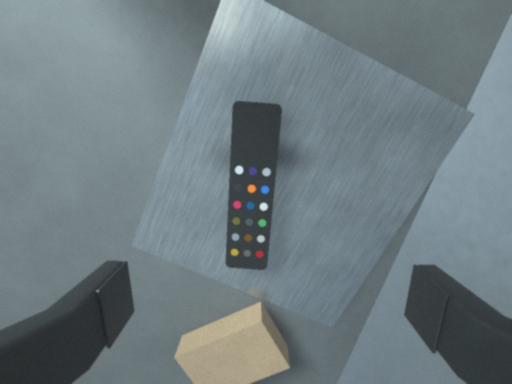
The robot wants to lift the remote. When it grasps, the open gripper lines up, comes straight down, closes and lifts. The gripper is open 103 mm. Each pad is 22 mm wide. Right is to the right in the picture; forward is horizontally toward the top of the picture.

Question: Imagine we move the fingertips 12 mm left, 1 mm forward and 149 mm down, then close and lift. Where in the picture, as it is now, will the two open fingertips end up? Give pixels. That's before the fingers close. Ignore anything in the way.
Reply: (195, 186) and (305, 187)

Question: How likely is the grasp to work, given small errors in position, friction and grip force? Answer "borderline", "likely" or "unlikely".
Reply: likely
